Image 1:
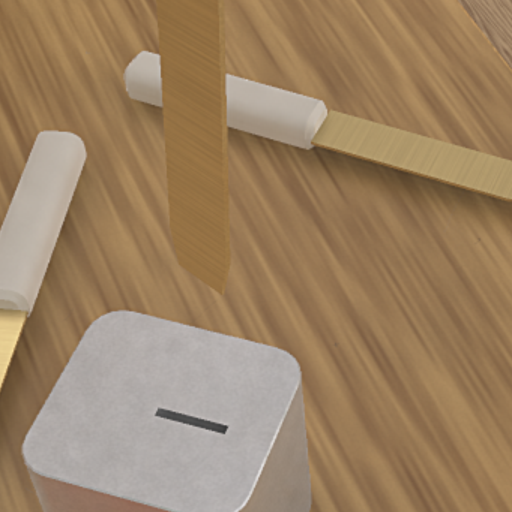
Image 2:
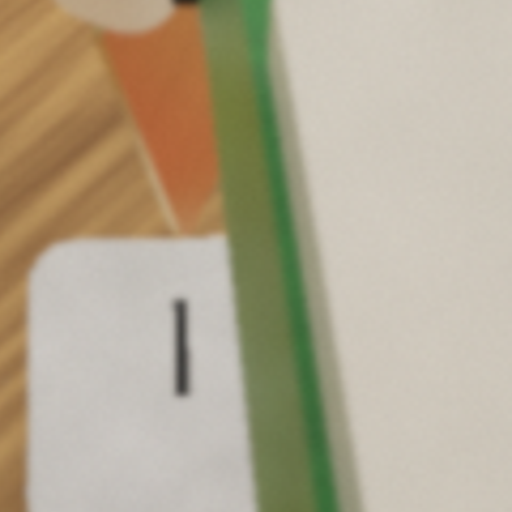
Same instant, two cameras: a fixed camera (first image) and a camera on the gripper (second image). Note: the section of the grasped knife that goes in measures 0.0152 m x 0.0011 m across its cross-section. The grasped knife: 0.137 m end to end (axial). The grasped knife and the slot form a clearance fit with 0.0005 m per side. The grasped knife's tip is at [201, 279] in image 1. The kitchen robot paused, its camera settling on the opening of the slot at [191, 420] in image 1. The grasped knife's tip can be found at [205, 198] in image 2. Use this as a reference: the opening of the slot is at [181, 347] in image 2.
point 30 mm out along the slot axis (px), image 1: [174, 336]
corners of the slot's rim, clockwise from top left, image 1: [158, 407], [228, 426], [224, 434], [154, 415]
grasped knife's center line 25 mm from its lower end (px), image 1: [196, 170]
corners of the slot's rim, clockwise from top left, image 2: [173, 299], [187, 299], [190, 395], [175, 396]
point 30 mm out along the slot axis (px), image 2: [194, 297]
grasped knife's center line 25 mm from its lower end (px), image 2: [184, 133]
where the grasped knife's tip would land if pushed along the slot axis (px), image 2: [182, 299]
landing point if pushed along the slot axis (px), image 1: [226, 431]

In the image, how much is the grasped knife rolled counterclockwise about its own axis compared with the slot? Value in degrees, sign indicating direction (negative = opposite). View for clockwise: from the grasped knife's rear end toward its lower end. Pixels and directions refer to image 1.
-26

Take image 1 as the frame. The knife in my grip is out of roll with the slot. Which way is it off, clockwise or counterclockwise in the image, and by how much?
Clockwise, by 26°.

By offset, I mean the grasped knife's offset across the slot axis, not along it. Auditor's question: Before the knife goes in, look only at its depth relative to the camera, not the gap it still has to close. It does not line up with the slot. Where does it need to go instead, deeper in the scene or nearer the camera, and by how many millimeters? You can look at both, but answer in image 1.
Deeper in the scene, 4 mm

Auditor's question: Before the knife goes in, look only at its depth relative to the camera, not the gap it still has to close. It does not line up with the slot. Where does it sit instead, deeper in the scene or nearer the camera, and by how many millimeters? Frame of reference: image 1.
Nearer the camera, 4 mm

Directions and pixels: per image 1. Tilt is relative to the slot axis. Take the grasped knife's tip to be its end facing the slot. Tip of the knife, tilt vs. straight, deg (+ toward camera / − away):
9°

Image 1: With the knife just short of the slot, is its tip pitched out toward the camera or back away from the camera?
Out toward the camera

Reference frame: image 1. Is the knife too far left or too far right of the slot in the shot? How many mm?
Right, 7 mm

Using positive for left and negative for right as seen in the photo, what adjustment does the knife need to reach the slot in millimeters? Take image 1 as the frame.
+7 mm

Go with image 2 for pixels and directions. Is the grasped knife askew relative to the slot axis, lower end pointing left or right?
right

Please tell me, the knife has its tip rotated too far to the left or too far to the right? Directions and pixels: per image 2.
Too far to the right.

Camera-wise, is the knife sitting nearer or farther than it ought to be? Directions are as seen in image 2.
farther
